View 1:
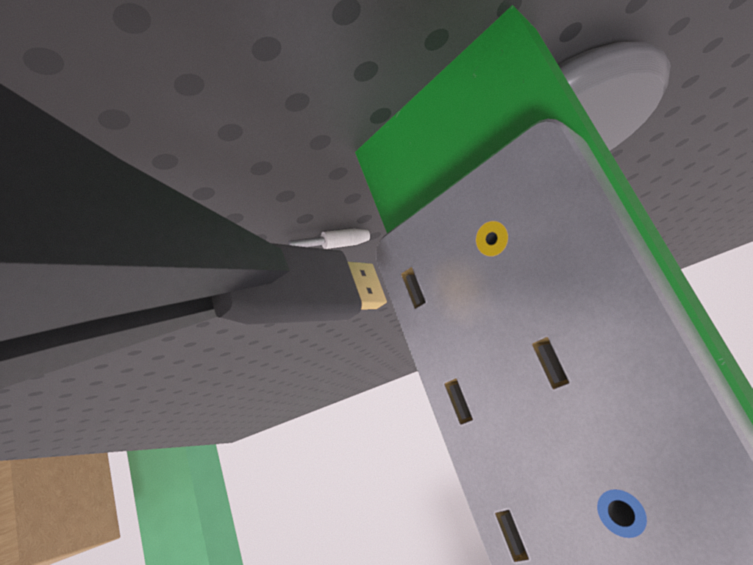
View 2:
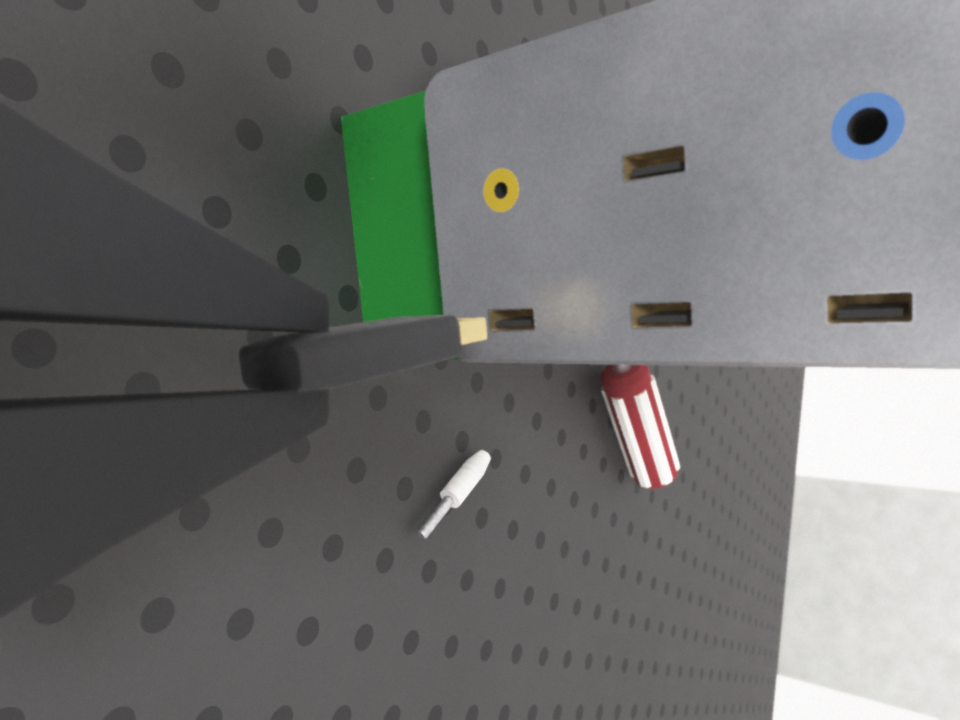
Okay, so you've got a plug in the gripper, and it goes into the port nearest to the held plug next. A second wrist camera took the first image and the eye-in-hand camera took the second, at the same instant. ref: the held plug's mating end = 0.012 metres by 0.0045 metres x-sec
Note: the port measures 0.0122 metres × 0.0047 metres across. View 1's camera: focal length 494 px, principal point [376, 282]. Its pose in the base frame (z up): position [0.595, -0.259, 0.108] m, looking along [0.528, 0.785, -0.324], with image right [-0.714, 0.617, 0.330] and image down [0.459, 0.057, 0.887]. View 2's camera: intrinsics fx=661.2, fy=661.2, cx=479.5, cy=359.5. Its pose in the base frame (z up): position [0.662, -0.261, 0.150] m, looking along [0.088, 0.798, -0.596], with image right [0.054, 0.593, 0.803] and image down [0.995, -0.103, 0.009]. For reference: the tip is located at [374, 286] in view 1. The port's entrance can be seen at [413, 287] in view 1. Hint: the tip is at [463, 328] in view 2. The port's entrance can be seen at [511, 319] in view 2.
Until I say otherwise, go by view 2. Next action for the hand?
It's lined up and straight, so guide it straight in.
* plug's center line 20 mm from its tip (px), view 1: [321, 284]
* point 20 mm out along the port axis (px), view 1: [369, 286]
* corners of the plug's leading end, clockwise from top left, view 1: [362, 271], [373, 263], [387, 302], [376, 309]
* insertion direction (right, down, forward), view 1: [0.65, 0.03, 0.76]
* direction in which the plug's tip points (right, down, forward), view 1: [0.66, 0.03, 0.75]
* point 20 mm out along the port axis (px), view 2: [457, 330]
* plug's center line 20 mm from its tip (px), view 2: [398, 342]
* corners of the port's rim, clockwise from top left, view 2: [488, 310], [533, 308], [534, 329], [490, 330]
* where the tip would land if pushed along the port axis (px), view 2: [511, 319]
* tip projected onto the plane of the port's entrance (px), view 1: [413, 287]
